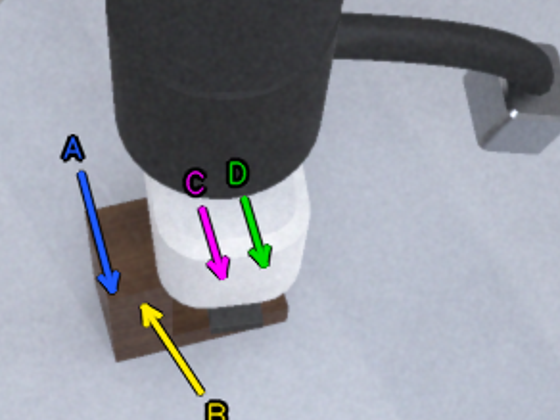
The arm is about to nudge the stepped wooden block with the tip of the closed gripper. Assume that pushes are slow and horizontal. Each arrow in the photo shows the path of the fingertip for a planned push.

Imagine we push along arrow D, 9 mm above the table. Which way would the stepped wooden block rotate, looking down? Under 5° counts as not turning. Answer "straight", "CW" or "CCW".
CW
